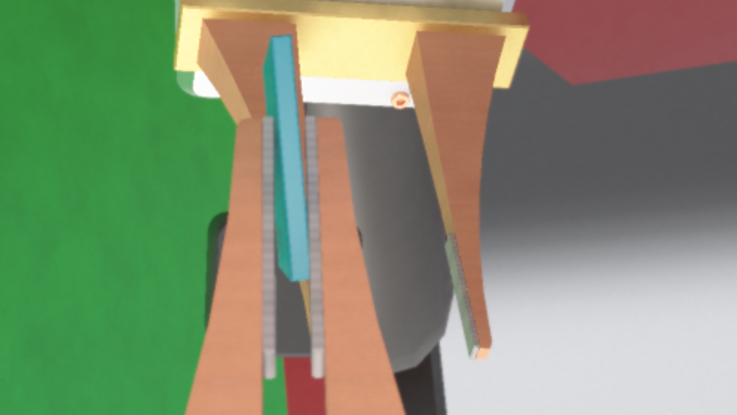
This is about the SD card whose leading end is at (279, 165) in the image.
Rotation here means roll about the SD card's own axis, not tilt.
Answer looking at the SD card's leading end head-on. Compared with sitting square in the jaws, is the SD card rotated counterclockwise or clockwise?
clockwise

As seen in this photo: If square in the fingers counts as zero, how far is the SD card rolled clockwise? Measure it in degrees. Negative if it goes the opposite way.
-4

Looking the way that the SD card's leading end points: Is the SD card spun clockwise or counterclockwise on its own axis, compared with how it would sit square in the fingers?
counterclockwise

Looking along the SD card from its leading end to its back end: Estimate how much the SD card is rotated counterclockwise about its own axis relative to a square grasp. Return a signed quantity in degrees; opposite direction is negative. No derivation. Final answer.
-4
